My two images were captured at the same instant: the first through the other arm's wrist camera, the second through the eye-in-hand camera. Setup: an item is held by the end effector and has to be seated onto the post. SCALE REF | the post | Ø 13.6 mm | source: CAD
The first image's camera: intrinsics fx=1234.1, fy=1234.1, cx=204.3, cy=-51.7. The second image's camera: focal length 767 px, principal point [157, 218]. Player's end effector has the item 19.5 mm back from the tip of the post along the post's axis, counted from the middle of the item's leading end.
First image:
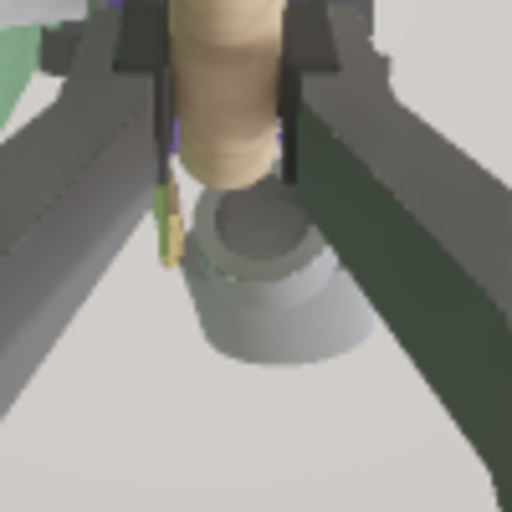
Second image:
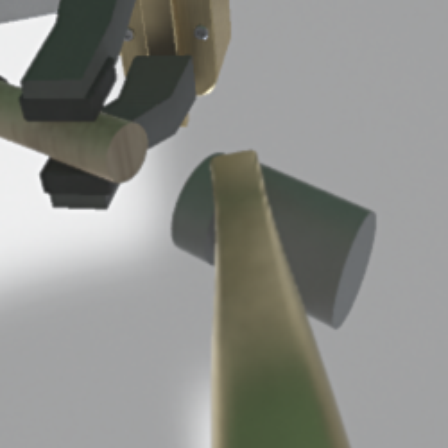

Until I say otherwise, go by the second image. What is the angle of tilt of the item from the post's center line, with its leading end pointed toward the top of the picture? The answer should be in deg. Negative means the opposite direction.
5

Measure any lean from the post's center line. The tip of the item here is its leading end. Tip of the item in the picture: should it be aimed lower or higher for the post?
lower

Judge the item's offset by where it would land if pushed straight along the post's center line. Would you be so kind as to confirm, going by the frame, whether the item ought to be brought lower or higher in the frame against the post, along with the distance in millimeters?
Higher, 4.2 mm

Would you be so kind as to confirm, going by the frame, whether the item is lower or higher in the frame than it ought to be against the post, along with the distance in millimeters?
Lower, 4.2 mm

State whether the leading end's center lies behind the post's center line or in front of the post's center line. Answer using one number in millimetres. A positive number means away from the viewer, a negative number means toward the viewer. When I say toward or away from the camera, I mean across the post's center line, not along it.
3.6

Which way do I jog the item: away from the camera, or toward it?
toward

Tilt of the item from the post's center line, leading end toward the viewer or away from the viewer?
Toward

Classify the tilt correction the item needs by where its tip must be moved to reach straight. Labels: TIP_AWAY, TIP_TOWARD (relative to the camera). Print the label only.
TIP_AWAY

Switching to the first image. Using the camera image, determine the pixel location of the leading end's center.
[263, 216]

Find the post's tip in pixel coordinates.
[226, 146]

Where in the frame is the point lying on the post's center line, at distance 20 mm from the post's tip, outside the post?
[226, 218]

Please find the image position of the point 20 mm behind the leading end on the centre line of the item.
[278, 281]

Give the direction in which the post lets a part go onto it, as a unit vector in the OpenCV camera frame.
[-0.01, -0.66, -0.75]

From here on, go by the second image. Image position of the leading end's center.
[201, 200]

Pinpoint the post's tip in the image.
[127, 153]

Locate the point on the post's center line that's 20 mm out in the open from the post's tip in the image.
[200, 179]

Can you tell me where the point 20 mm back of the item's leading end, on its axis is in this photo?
[284, 240]

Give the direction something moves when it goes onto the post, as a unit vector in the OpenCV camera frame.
[-0.77, -0.31, 0.56]

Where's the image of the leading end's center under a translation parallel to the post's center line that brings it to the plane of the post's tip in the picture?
[130, 174]

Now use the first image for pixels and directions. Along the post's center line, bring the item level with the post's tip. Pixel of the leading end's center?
[266, 145]

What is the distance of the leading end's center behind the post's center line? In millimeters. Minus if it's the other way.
0.3
